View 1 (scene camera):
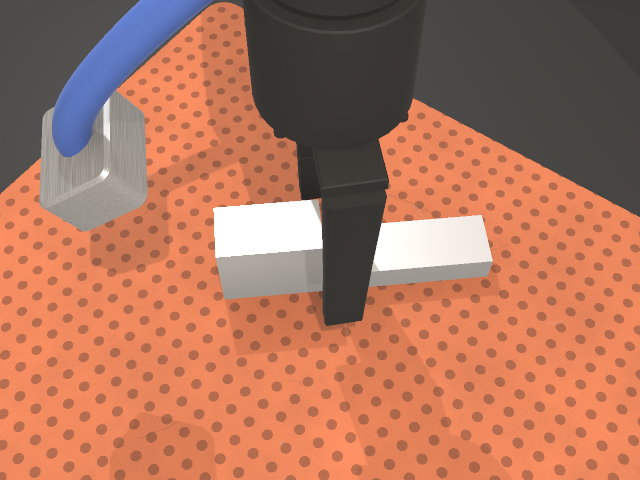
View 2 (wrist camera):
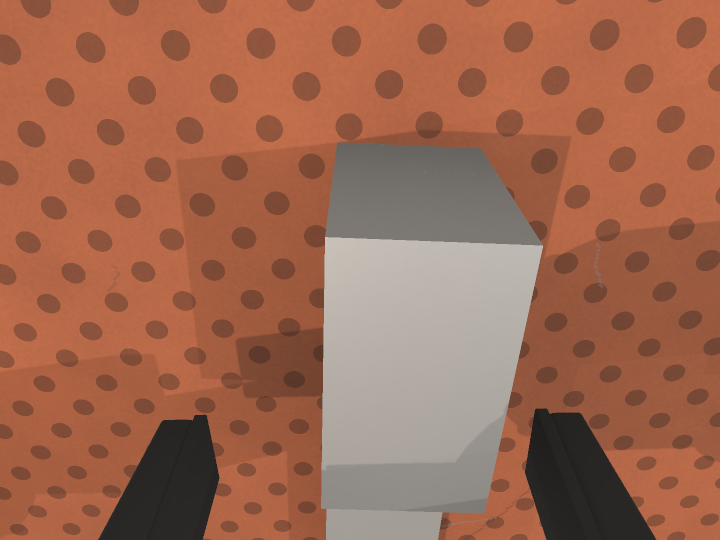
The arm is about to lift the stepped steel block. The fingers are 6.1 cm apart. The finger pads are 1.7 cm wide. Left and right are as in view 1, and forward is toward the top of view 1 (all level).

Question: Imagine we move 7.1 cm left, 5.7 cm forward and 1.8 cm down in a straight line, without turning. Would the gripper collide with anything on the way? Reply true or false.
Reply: true
